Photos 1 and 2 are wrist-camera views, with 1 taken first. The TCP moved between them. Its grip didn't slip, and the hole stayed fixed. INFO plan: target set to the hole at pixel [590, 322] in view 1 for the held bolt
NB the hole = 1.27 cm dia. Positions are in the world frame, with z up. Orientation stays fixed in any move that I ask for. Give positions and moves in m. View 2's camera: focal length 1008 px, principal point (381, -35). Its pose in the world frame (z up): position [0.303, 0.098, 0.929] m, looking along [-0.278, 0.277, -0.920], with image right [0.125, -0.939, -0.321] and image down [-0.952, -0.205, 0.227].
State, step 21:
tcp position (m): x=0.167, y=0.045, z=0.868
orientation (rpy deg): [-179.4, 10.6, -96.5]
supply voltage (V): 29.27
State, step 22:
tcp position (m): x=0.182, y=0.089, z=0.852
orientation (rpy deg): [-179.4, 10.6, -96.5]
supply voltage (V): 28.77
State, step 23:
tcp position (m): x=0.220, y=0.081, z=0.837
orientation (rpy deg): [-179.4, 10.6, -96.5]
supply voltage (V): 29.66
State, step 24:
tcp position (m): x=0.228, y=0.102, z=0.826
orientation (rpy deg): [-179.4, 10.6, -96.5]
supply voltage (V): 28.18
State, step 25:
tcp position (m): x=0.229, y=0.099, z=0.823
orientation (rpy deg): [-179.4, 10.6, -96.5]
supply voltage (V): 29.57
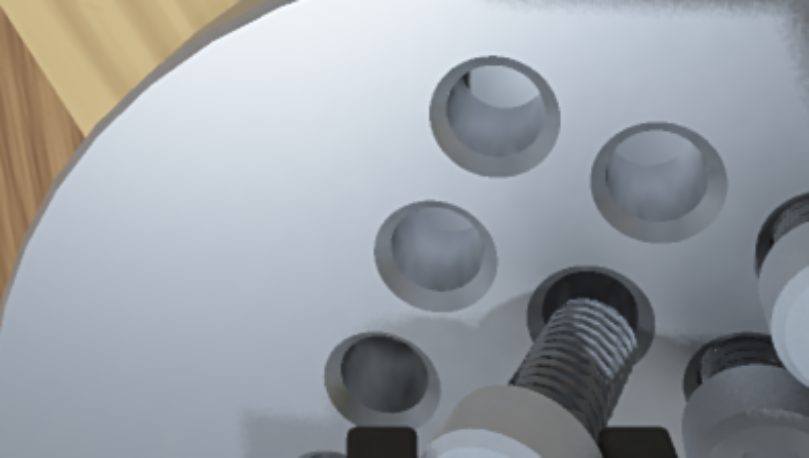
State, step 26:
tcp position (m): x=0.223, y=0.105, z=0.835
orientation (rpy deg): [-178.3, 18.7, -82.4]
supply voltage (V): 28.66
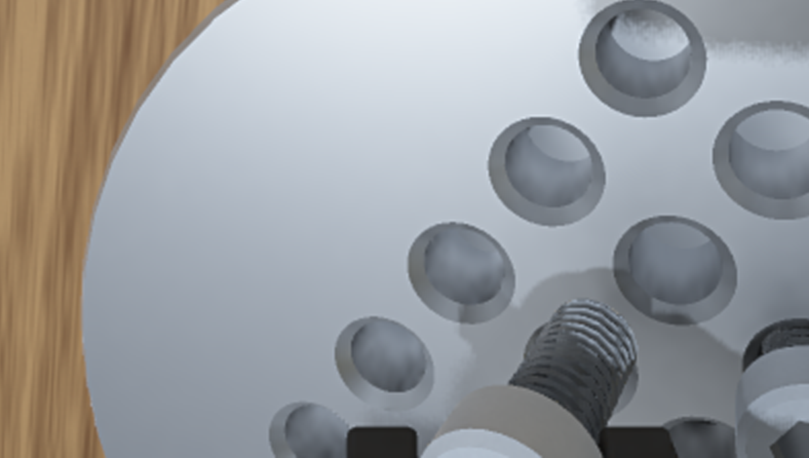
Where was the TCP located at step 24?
x=0.228, y=0.102, z=0.826
